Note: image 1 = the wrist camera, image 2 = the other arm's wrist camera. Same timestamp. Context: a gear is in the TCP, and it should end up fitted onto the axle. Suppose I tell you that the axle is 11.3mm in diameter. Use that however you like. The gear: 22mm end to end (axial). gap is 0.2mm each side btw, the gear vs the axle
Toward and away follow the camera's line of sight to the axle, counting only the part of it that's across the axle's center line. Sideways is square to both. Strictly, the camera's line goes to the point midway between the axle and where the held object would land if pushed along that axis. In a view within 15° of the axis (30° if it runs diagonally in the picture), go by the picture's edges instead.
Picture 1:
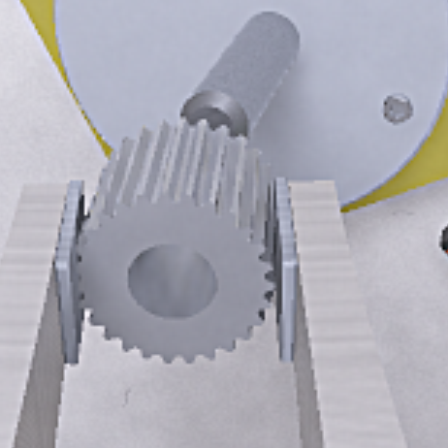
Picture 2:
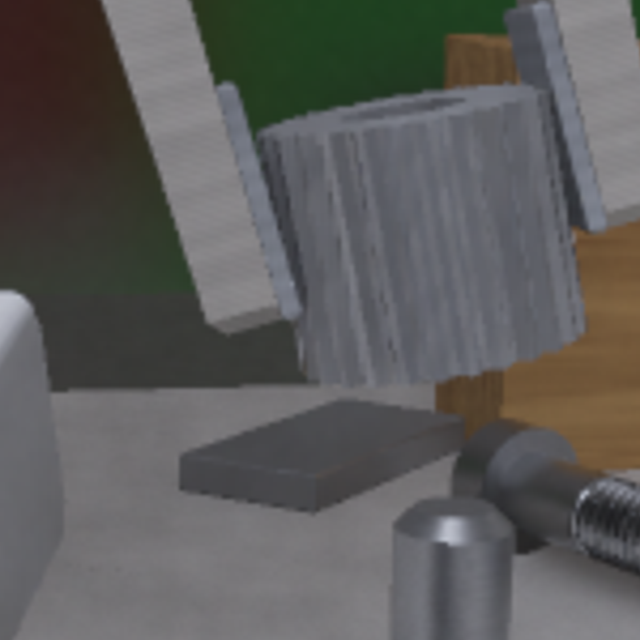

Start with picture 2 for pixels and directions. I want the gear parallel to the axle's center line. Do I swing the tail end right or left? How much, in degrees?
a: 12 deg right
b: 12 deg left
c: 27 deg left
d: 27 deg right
a
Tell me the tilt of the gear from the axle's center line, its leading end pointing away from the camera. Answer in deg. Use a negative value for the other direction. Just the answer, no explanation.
1
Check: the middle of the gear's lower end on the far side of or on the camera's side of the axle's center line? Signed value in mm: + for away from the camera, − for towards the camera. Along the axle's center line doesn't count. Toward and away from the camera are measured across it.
5.0
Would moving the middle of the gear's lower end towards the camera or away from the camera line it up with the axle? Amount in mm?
5.0 mm towards
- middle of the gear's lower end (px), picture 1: (188, 200)
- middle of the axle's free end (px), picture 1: (210, 128)
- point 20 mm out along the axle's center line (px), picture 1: (171, 187)
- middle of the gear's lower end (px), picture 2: (445, 348)
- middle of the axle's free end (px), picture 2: (454, 506)
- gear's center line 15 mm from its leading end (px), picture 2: (417, 190)
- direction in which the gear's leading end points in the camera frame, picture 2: [0.15, 0.95, 0.28]
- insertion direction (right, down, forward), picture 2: [-0.05, 0.97, 0.24]
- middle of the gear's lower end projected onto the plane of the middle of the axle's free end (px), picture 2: (440, 492)
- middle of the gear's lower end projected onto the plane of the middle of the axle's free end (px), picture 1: (214, 159)
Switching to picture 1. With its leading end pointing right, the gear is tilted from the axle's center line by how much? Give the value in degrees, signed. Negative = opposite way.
-10
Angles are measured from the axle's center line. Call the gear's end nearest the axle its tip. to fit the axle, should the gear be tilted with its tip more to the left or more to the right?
right
